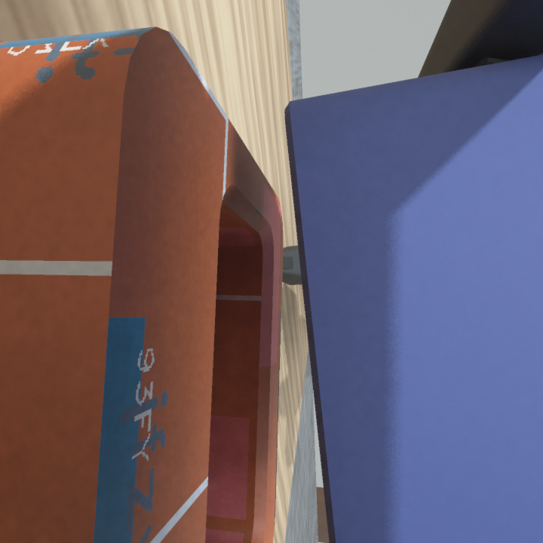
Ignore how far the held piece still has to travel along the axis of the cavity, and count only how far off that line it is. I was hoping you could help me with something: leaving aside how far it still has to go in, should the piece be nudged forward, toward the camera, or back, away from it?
back
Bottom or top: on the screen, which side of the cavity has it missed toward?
top
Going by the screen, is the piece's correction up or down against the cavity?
The correction is down on the screen.
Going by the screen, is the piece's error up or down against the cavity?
The error is up on the screen.
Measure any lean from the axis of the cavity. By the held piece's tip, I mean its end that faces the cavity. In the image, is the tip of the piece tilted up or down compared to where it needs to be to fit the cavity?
down
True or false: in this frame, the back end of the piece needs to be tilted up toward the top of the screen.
False
